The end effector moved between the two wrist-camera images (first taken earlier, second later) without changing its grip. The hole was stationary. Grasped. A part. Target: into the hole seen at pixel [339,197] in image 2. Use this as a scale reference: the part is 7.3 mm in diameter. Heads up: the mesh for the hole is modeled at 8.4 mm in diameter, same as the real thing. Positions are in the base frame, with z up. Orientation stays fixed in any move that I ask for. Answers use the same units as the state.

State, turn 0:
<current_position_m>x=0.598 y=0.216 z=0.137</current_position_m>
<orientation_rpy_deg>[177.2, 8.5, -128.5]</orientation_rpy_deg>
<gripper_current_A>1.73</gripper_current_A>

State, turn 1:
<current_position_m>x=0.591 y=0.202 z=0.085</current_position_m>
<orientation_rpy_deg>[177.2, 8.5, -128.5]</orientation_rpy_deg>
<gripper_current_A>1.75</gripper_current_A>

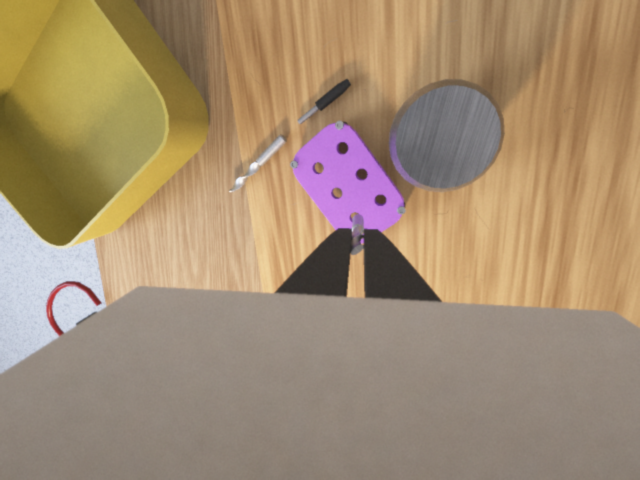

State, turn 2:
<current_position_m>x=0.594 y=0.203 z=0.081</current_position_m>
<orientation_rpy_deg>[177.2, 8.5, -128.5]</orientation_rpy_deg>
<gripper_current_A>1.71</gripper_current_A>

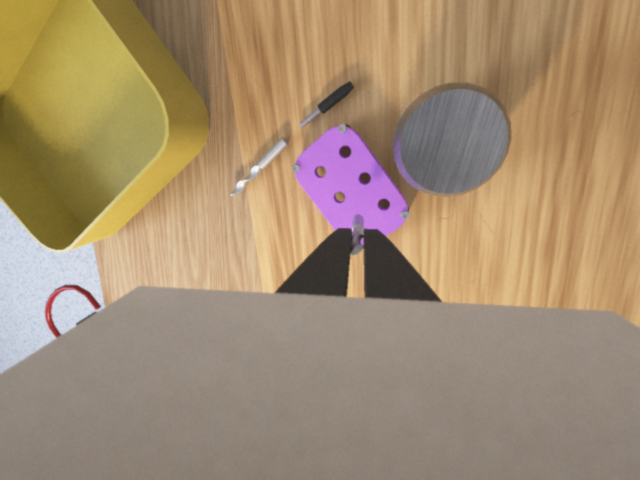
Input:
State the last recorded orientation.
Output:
[177.2, 8.5, -128.5]
